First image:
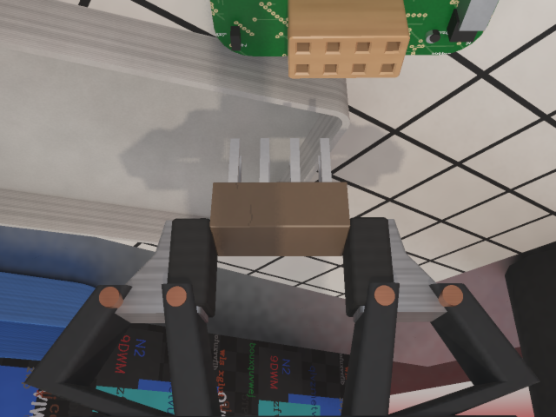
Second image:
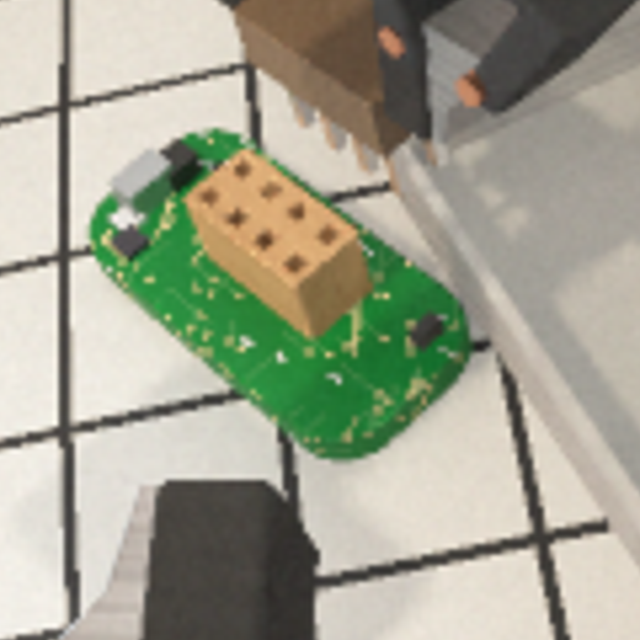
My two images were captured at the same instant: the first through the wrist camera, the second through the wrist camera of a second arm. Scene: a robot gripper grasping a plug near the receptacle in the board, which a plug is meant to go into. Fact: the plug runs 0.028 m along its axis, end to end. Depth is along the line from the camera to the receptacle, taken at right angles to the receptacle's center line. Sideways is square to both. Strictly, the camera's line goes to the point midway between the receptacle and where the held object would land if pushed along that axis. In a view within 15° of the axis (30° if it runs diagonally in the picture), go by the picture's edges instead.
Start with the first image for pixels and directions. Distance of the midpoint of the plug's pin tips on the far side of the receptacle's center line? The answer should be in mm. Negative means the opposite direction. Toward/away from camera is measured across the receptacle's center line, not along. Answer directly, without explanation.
12
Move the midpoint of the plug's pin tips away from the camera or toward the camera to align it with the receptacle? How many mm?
12 mm toward
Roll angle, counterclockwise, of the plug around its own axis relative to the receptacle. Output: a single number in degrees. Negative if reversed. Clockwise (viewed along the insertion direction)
0.0
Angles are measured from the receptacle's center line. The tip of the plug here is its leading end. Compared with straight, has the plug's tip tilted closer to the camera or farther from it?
Farther from the camera.
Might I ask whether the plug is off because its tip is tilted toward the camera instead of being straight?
No
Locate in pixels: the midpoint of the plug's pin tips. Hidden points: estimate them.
(279, 149)
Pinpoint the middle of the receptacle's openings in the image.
(346, 59)
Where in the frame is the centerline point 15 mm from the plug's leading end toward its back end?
(279, 196)
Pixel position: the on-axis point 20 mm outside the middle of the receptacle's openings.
(351, 117)
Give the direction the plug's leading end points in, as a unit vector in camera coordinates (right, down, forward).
[0.00, -0.86, 0.51]
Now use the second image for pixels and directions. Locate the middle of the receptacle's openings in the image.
(268, 213)
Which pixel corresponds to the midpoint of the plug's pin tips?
(371, 141)
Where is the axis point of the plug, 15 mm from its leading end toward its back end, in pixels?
(354, 81)
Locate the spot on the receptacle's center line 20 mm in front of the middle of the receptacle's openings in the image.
(243, 139)
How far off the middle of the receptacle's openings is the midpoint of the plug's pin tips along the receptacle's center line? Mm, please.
21 mm
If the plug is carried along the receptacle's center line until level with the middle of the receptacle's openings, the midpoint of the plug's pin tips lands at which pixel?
(391, 218)
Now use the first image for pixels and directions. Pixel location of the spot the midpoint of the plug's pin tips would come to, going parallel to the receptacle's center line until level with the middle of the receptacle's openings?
(279, 92)
